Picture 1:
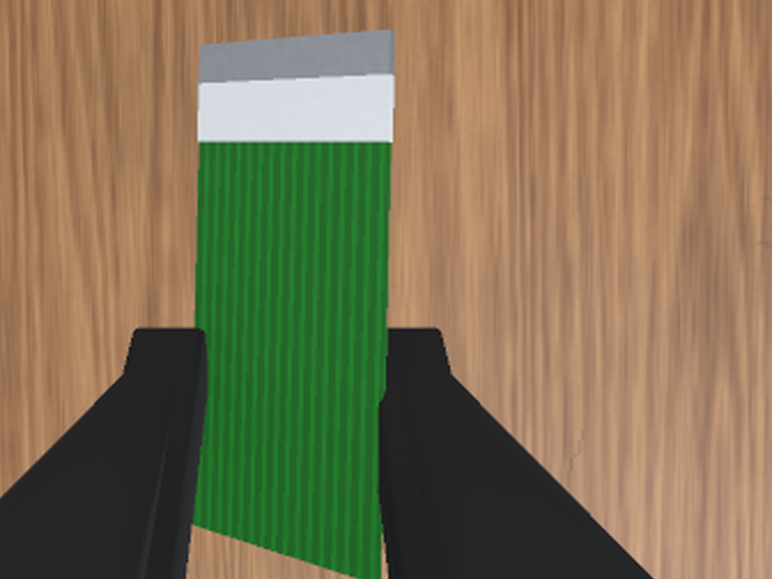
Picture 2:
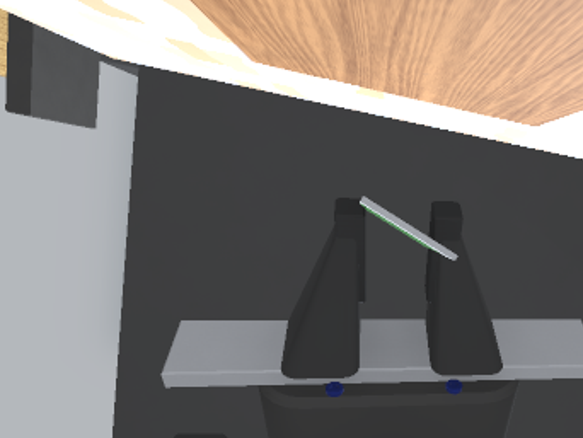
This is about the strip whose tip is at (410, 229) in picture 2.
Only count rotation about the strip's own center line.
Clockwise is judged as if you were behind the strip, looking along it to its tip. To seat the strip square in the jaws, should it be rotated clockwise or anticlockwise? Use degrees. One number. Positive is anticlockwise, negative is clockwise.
-30.8

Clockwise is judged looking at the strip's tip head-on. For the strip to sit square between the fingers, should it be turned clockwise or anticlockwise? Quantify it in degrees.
anticlockwise, 30.8 degrees

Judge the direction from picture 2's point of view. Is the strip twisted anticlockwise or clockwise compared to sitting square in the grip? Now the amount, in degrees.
clockwise, 30.8 degrees

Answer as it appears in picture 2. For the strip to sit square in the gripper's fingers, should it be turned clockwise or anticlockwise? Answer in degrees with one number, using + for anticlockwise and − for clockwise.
+30.8
